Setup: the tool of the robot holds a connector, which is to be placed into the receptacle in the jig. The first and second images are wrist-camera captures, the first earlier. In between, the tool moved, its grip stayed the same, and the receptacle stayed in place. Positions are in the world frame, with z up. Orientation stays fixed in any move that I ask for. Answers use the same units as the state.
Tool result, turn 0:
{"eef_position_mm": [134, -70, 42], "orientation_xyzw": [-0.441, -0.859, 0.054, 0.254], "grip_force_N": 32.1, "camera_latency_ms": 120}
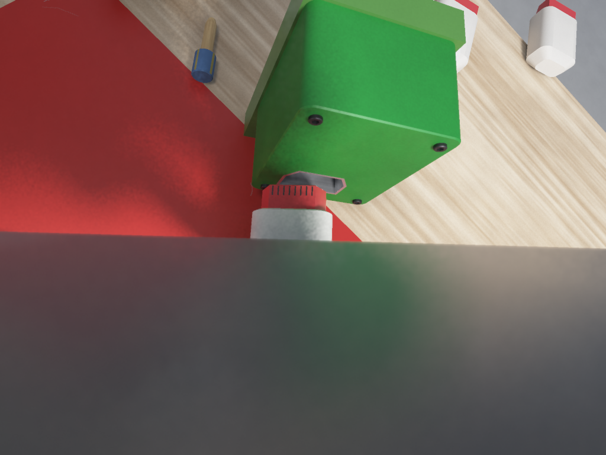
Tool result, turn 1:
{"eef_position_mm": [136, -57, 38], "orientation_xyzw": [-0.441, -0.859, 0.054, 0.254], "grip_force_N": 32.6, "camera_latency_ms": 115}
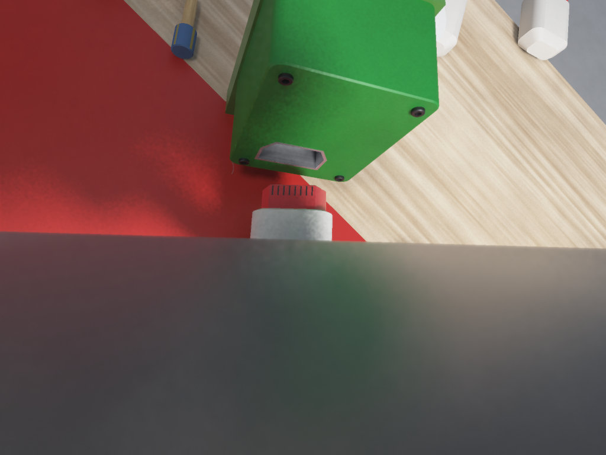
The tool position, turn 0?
[134, -70, 42]

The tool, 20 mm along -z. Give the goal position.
[136, -57, 18]

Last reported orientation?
[-0.441, -0.859, 0.054, 0.254]
